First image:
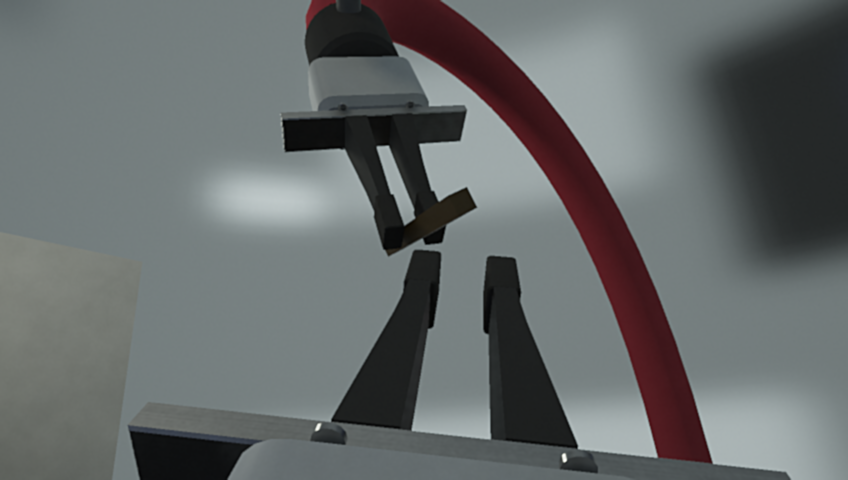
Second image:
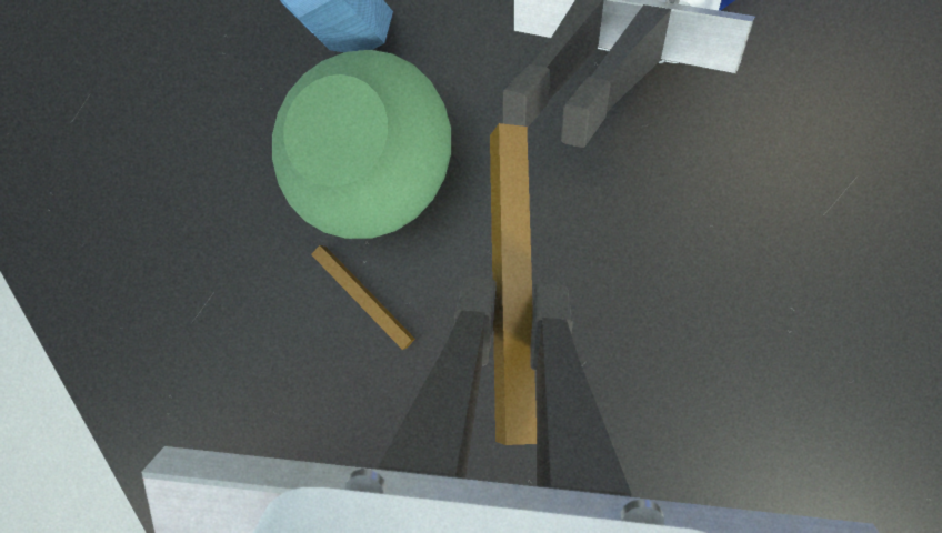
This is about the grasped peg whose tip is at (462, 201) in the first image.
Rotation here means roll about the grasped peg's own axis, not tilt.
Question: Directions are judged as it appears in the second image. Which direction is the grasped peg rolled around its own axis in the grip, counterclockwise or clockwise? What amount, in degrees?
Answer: Clockwise, 19 deg
